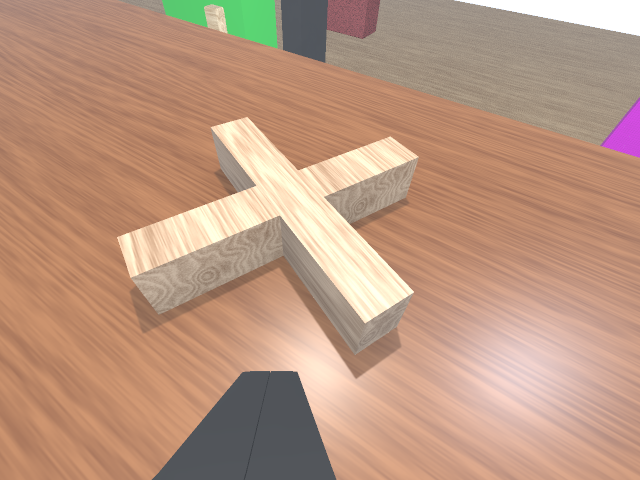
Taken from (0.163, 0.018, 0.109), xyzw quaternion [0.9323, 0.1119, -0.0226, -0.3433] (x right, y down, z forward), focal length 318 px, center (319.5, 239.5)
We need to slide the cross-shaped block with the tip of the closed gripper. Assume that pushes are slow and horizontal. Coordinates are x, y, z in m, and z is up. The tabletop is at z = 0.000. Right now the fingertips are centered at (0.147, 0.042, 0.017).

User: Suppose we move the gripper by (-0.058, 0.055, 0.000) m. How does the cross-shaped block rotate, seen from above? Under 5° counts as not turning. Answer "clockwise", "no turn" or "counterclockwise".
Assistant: clockwise

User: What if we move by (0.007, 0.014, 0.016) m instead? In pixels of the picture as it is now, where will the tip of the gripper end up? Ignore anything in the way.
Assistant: (309, 310)

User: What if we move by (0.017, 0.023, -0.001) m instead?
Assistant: (344, 318)
